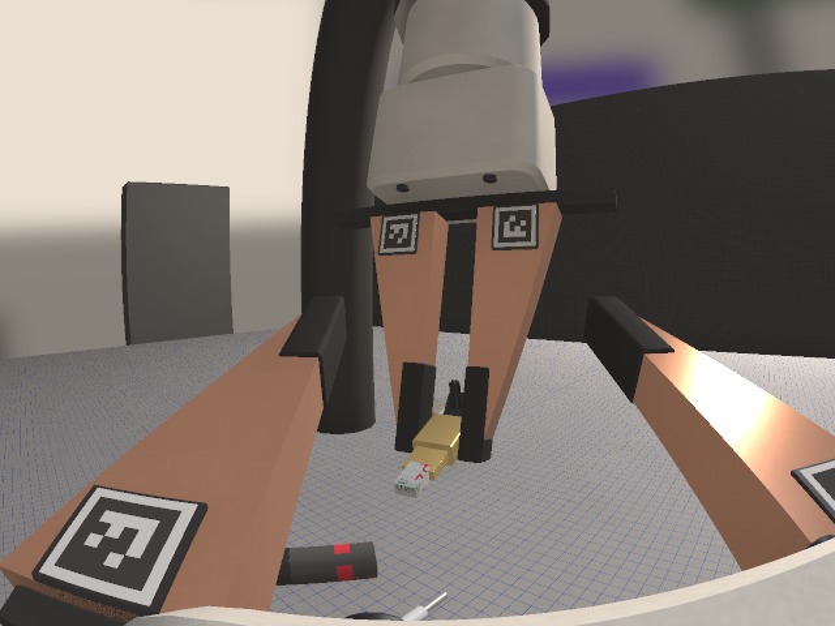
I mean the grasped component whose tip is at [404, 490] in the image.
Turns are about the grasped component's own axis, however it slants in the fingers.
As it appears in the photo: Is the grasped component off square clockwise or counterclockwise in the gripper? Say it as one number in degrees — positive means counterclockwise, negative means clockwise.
-2
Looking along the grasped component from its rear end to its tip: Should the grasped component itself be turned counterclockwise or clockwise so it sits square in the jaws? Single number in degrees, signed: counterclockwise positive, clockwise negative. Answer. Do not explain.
-2
